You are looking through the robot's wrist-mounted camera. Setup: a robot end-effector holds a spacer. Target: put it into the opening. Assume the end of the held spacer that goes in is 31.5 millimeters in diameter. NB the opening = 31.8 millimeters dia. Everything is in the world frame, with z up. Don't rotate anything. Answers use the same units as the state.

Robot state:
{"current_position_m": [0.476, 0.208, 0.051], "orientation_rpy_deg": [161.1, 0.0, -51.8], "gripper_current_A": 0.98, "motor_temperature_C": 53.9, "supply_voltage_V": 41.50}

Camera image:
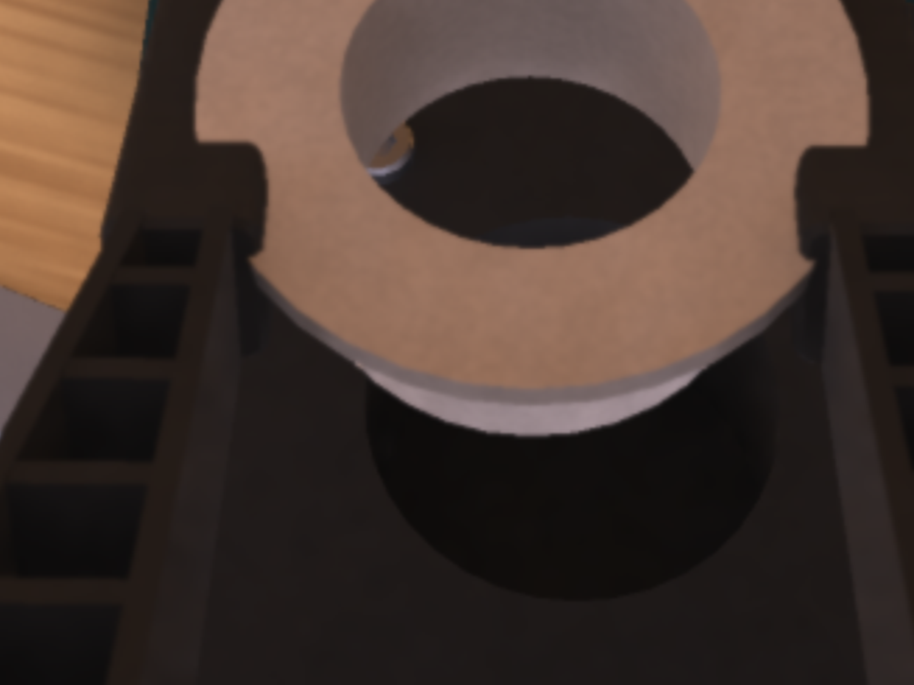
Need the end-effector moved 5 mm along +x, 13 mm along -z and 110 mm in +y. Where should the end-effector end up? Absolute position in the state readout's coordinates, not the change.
[0.481, 0.318, 0.038]
